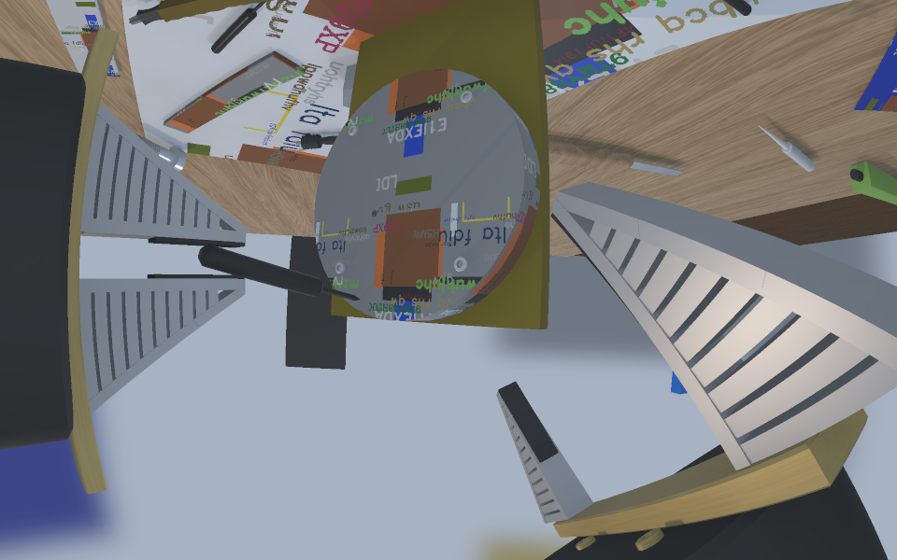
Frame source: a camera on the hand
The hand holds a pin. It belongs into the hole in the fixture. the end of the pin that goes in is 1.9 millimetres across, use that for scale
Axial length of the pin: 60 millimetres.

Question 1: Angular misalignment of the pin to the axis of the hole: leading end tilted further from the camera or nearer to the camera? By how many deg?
6° nearer

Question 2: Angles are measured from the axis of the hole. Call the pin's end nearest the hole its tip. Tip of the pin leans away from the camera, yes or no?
No

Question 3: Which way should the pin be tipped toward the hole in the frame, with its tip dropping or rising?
rising

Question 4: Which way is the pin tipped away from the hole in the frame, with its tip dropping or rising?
dropping
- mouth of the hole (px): [374, 213]
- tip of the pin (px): [360, 299]
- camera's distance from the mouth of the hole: 14.5 cm
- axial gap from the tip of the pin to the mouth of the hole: 0 mm
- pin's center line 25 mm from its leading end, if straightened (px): [304, 295]
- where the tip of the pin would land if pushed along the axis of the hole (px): [360, 299]
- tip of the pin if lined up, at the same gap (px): [374, 213]
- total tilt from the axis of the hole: 10°
